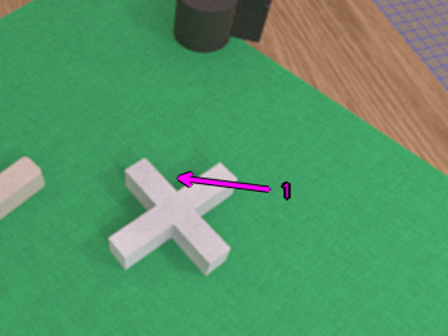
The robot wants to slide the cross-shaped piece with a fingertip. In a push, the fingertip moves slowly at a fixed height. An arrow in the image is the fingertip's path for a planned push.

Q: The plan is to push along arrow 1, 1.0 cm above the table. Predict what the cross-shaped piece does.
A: It slides, and turns counterclockwise by about 35° (seen from above).

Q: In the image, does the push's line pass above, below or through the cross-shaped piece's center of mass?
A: Above it

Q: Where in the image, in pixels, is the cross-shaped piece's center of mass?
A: (174, 214)

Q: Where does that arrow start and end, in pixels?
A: From (267, 189) to (180, 178)
